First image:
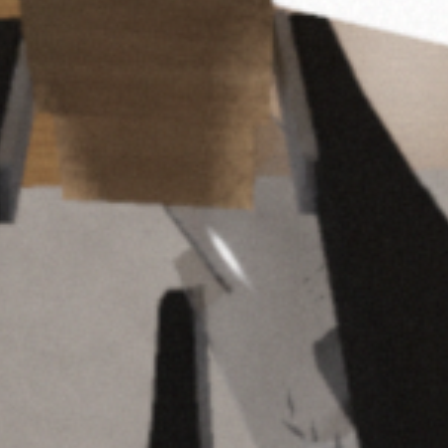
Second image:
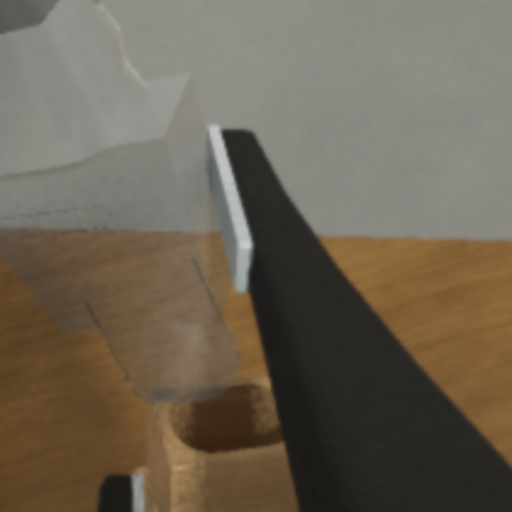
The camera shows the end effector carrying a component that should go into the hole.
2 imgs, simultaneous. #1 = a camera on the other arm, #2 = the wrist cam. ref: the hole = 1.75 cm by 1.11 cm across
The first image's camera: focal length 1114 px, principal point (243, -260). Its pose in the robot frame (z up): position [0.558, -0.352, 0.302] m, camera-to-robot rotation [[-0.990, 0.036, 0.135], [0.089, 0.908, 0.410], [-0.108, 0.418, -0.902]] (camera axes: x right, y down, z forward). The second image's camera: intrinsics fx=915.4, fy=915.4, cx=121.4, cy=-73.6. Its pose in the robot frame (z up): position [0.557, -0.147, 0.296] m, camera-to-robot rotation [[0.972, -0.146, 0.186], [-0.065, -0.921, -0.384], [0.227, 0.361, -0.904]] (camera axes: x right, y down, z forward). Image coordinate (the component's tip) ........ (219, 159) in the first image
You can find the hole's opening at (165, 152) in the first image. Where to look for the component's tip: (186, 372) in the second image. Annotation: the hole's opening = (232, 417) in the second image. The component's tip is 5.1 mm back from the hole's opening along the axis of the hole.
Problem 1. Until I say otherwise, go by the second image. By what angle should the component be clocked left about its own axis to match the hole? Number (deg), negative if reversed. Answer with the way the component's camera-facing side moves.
-30.2
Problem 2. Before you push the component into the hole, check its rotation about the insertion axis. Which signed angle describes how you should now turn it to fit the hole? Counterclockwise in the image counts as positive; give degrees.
+30.2°
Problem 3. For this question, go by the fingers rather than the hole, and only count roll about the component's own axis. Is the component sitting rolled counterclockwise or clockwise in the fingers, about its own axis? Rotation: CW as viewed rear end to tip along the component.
clockwise
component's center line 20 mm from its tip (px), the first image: (285, 256)
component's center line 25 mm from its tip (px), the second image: (114, 233)
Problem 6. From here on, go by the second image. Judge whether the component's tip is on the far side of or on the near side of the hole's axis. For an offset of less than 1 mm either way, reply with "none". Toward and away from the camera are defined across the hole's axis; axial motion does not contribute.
far side
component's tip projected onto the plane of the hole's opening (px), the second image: (185, 402)
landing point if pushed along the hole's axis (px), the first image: (218, 129)
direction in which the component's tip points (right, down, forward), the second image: [0.39, 0.87, 0.30]
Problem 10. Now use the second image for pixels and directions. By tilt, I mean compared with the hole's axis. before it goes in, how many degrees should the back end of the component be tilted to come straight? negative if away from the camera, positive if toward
-6.7°
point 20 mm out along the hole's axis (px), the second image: (239, 292)
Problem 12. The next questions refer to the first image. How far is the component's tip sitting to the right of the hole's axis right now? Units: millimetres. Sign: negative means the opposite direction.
6
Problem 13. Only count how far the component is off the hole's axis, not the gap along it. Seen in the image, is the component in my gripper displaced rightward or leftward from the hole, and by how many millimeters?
Rightward, 6 mm
